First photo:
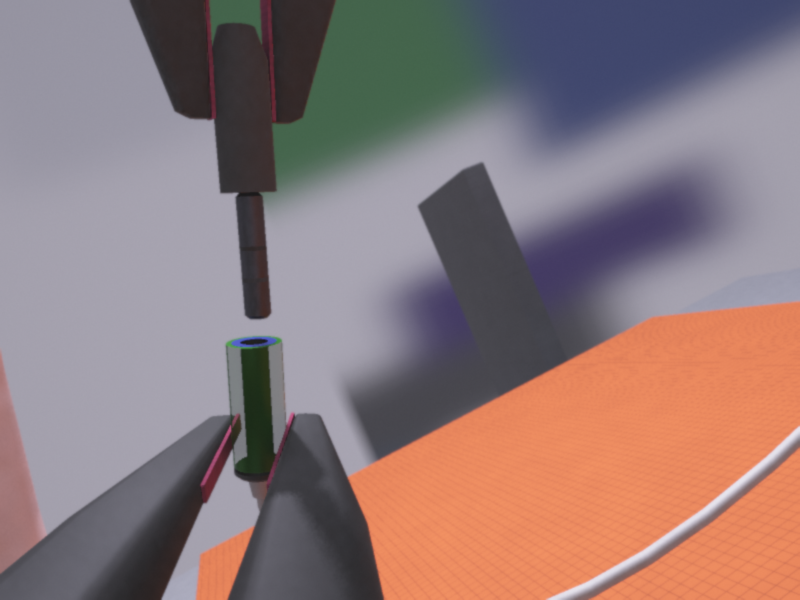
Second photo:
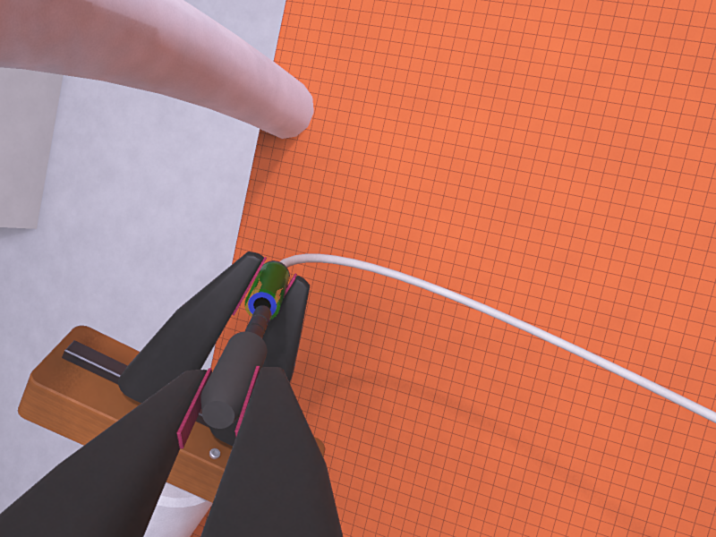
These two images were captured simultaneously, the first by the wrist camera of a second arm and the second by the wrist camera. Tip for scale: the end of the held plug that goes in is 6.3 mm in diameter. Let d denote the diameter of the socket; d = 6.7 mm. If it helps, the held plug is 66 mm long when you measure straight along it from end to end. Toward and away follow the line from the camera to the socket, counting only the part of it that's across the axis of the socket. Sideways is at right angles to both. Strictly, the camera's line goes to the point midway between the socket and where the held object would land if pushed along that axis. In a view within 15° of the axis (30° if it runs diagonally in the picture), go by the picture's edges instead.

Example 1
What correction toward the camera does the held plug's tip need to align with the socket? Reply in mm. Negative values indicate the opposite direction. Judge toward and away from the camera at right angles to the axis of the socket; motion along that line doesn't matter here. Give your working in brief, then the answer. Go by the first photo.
The first photo: tip at (258, 317), socket at (254, 341)
The second photo: tip at (263, 312), socket at (262, 305)
Let g be the gap along the axis, d the offset away from the first photo's camera, and s the offset to the right in the first photo
s ≈ 1.3 mm
In the first photo it looks 5.7 mm out along the axis: 0.98 g + 0.22 d = 5.7
In the second photo it looks 2.3 mm out along the axis: 0.43 g - 0.9 d - 0.1 s = 2.3
Solving: g = 5.8 mm, d = 0.1 mm
Answer: 0.1

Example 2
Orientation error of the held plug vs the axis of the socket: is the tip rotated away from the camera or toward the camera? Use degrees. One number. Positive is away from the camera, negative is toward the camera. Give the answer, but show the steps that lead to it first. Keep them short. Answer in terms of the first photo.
If it were straight, the held plug would be seen about 80° from end-on
It's seen about 80° from end-on
Its back end leans 80 - 80 = 0°
Answer: 0

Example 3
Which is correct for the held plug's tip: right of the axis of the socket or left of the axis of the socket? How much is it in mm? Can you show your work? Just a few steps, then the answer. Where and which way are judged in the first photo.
Tip at (258, 317), socket at (254, 341)
Gap along the axis ≈ 5.8 mm
Pushed straight in, it lands at (259, 341)
Its miss has a component of 5.7 px right
Scale that way ≈ 4.23 px/mm
Offset = 5.7 / 4.23 = 1.3 mm
Answer: right, 1.3 mm
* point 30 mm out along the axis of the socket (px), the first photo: (246, 217)
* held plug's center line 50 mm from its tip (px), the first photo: (242, 103)
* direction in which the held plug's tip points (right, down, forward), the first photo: [0.03, 0.99, 0.17]
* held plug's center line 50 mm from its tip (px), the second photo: (232, 382)
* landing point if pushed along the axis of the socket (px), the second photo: (265, 306)
